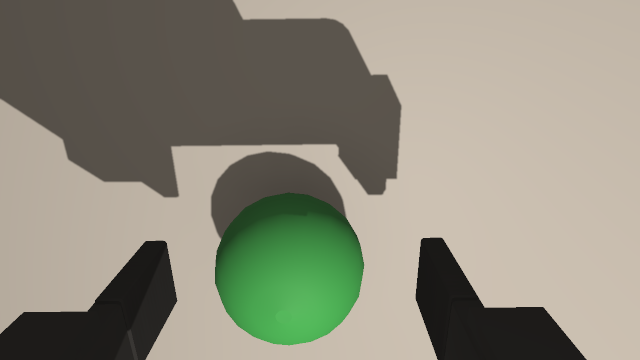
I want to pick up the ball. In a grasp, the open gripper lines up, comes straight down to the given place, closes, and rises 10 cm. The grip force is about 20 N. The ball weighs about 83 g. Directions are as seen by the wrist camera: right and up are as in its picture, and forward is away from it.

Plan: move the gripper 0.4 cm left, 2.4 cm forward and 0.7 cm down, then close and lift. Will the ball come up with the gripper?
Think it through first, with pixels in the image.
Open fingertips: [185, 273] and [392, 271]
Their height above the table: 4.0 cm
Way in: clear.
The fingers overlap it by 2.4 cm from their tips.
Width at the pads: 6.1 cm
Once gripped, the pads press on it about 10° from head-on.
Weight: about 83 g
Center of mass: [290, 265], 0.2 cm horizontally from the middle of where it's gripped
The pads can hold that.
Answer: Yes.
